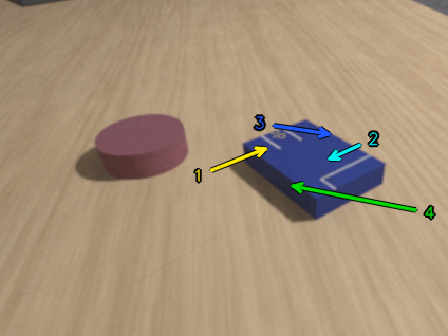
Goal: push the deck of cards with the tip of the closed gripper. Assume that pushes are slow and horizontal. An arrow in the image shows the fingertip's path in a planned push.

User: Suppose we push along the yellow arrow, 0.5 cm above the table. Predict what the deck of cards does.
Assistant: It slides, and turns clockwise by about 25° (seen from above).
